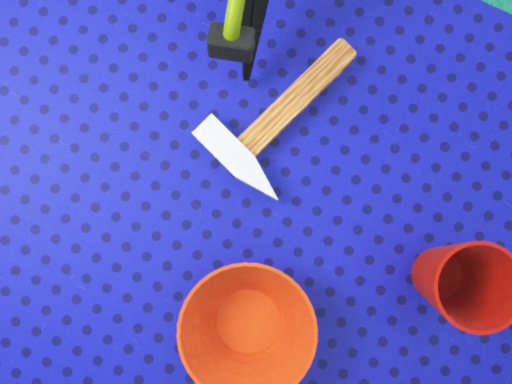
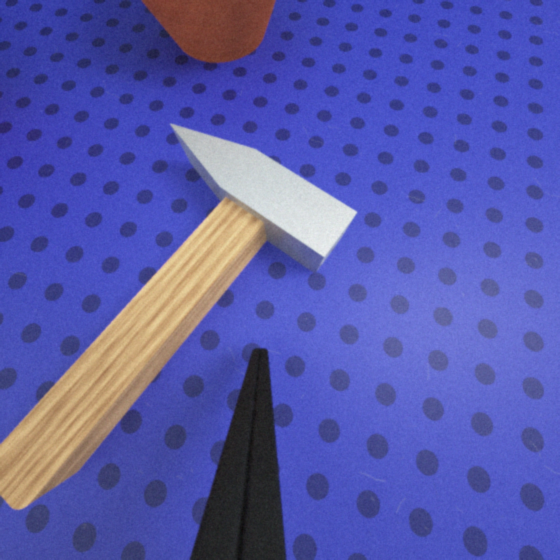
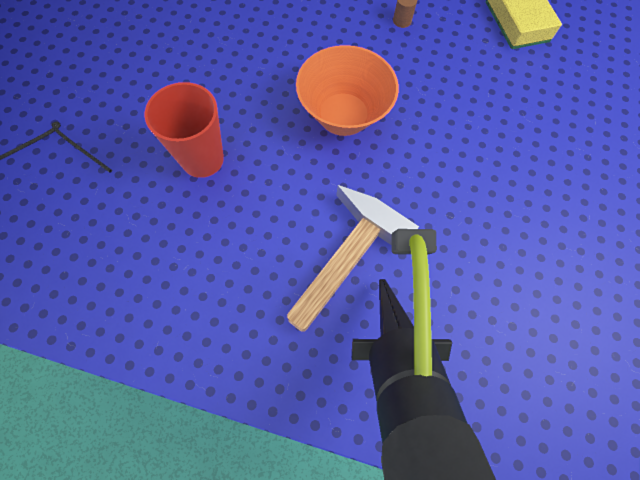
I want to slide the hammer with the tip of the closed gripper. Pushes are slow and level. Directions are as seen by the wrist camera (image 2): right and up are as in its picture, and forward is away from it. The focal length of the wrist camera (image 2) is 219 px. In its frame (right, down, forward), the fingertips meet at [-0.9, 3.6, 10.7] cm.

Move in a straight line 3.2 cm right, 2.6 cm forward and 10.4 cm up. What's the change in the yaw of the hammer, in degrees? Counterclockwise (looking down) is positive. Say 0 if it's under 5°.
50

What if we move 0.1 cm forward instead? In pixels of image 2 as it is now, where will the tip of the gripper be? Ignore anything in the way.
[261, 353]

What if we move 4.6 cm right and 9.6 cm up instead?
[355, 158]

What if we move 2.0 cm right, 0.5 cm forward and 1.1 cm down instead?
[300, 371]

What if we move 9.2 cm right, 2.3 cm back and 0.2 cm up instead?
[495, 367]
